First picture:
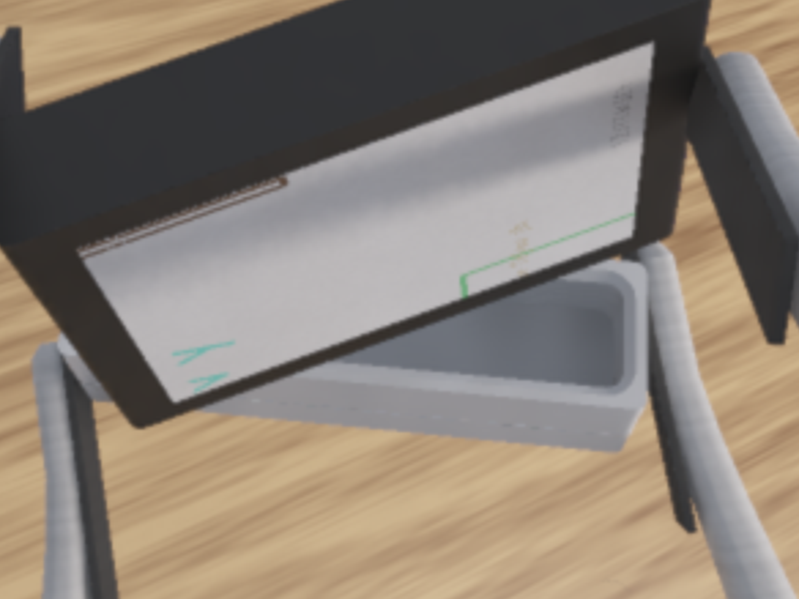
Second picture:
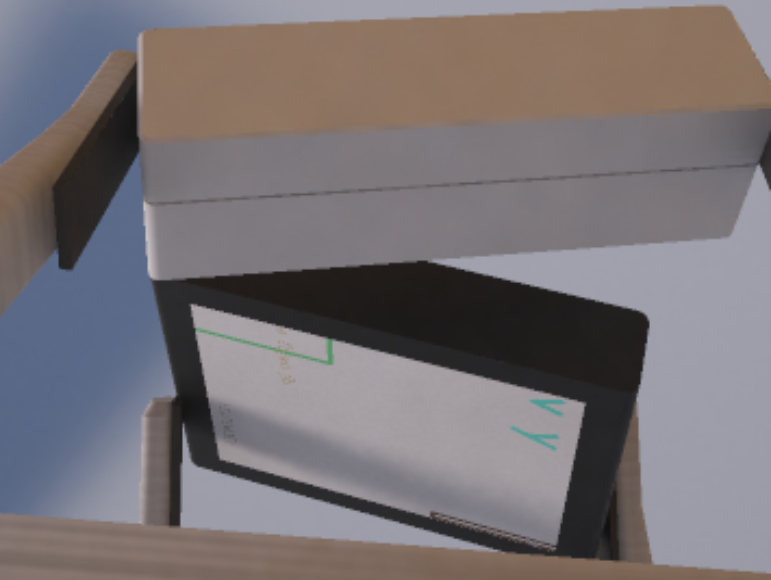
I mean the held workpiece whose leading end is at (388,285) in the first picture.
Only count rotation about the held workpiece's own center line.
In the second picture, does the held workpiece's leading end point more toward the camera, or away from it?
Toward
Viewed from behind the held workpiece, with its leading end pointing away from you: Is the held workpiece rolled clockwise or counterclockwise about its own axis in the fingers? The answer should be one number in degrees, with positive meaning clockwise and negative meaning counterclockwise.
-21
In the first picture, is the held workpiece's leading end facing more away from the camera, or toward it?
Away
